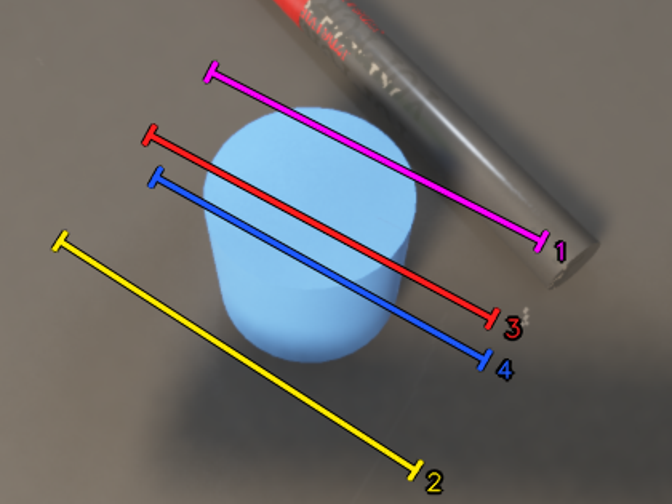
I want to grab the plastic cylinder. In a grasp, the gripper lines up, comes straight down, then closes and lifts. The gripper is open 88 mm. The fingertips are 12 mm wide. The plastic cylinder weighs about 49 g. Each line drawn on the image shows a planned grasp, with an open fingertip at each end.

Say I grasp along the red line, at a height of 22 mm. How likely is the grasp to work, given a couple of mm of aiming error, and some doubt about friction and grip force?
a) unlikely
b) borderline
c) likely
c
